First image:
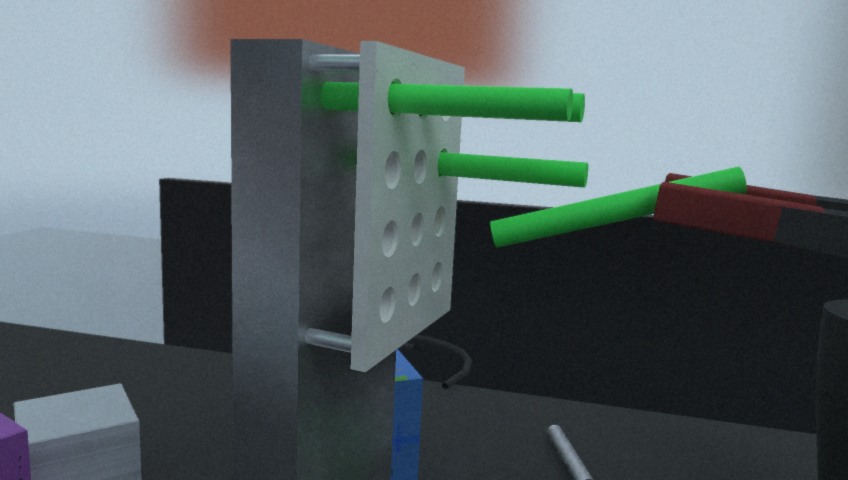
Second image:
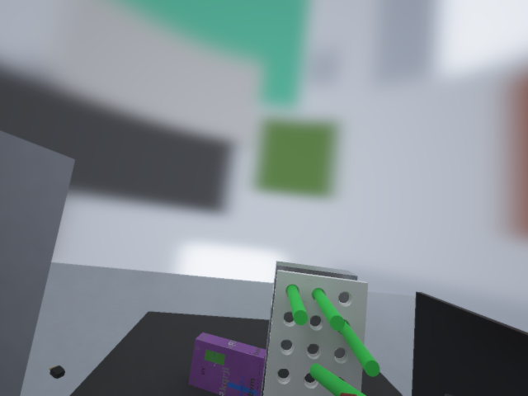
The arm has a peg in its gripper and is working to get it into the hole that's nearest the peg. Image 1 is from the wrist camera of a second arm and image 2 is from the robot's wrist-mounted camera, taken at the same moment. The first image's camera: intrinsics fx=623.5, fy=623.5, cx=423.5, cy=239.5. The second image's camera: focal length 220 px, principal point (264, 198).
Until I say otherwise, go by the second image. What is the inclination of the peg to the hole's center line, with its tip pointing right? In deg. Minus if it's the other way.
-19
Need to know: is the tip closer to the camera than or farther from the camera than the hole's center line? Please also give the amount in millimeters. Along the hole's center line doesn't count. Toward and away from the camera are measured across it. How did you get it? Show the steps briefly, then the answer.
The second image: tip at (315, 371), hole at (313, 351)
The first image: tip at (493, 234), hole at (417, 229)
Let g be the gap along the axis, d the offset away from the second image's camera, and s the offset to the right in the second image
s ≈ -2.7 mm
In the second image it looks 10.3 mm out along the axis: 0.48 g + 0.88 d + 0.01 s = 10.3
In the first image it looks 23.9 mm out along the axis: 0.92 g + 0.22 d + 0.31 s = 23.9
Solving: g = 27.7 mm, d = -3.4 mm
Answer: 3.4 mm closer
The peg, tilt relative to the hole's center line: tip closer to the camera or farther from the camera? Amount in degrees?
10° farther
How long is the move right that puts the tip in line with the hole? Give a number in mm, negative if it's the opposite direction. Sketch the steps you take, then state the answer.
Tip at (315, 371), hole at (313, 351)
Gap along the axis ≈ 27.6 mm
Pushed straight in, it lands at (308, 347)
Its miss has a component of 3.5 px left
Scale that way ≈ 1.28 px/mm
Offset = 3.5 / 1.28 = 2.7 mm
Answer: 2.7
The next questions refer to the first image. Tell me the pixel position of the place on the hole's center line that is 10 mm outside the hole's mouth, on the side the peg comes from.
(445, 232)
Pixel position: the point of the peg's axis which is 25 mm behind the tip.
(573, 217)
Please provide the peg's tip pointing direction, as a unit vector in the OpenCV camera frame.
[-0.96, 0.21, 0.19]
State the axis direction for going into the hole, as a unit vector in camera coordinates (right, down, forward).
[-0.92, -0.12, 0.37]
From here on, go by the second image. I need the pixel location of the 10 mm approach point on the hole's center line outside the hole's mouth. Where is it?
(316, 359)
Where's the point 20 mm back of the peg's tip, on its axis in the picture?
(331, 382)
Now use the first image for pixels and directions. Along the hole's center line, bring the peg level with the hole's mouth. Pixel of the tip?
(413, 225)
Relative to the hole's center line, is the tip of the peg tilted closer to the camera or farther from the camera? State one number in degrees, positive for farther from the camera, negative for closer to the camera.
-11
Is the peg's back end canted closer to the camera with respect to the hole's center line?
No
